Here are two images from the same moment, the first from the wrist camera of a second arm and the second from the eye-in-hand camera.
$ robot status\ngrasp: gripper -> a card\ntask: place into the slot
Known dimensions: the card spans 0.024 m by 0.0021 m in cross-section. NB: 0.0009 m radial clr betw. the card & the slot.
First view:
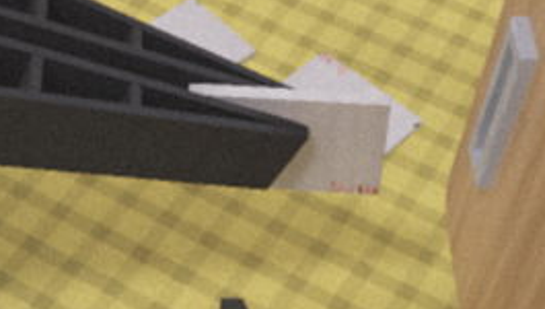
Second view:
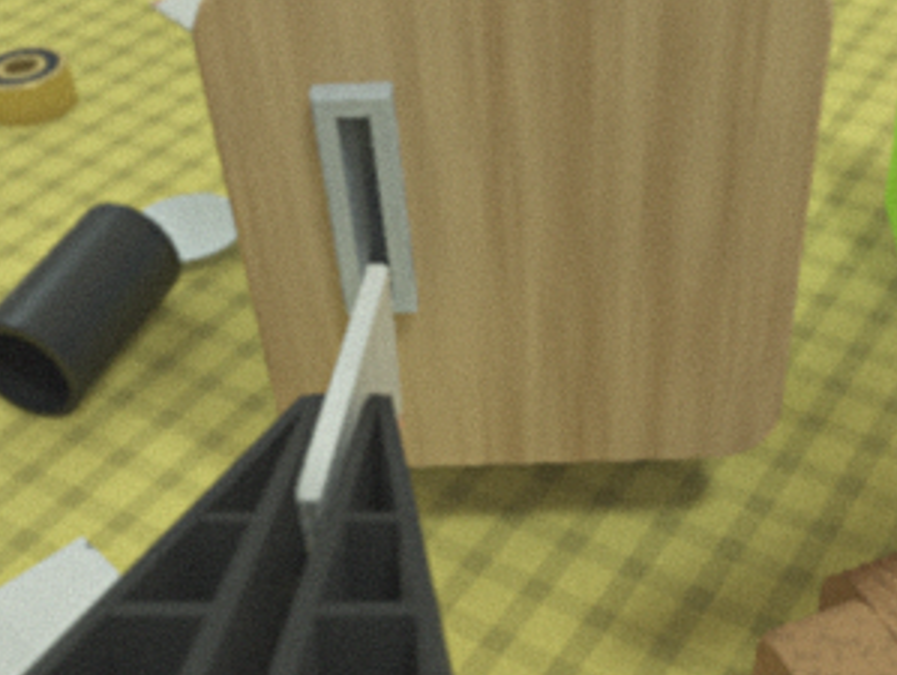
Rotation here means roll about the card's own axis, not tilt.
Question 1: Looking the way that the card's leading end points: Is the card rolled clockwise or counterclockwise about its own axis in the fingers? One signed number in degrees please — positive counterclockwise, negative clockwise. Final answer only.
0
